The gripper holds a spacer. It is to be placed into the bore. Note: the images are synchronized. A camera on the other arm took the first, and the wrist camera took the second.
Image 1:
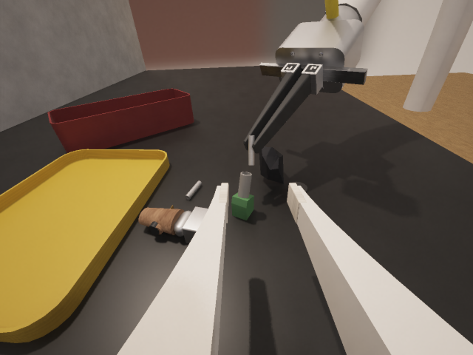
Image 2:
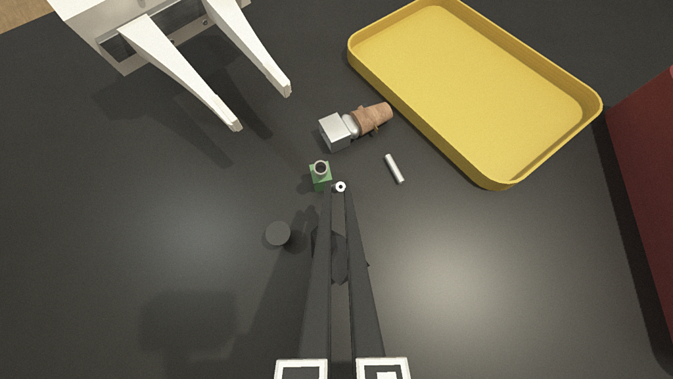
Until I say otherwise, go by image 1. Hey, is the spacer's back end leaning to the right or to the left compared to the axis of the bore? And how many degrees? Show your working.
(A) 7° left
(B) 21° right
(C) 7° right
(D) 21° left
Tip at x=251, y=164
30 mm back along its center line: x=251, y=135
If it were straight, that would be at x=255, y=136
The difference has a component of 3.8 px to the left
At about 0.99 px/mm, that's 3.8 / 0.99 = 3.8 mm
Its back end leans asin(3.8 / 30) = 7° that way, so its tip points to the right
=> A

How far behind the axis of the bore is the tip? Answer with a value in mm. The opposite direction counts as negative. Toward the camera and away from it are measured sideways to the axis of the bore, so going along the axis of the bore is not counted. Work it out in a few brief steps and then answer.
Tip at x=251, y=164, bore at x=246, y=173
Gap along the axis ≈ 4.2 mm
Pushed straight in, it lands at x=250, y=168
Its miss has a component of 5.3 px away from the viewer
Scale that way ≈ 0.28 px/mm
Offset = 5.3 / 0.28 = 18.9 mm
=> 18.9

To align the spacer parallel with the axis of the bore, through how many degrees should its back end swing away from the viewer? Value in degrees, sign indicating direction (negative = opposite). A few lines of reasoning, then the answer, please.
If it were straight, the spacer would be seen about 75° from end-on
It's seen about 81° from end-on
Its back end leans 81 - 75 = 6° away from the viewer, so its tip points toward the viewer
=> -6

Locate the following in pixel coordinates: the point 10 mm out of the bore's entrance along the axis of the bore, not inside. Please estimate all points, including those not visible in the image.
x=247, y=163

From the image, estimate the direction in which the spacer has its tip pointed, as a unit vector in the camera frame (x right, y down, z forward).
[0.01, 0.98, 0.21]

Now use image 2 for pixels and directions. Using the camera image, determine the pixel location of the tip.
x=331, y=190

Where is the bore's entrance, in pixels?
x=320, y=167

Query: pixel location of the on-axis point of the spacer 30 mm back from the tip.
x=340, y=186

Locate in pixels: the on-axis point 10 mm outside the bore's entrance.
x=320, y=165

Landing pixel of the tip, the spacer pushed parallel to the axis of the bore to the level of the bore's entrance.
x=330, y=190

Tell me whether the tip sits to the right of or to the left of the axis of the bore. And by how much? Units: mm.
right, 7.9 mm
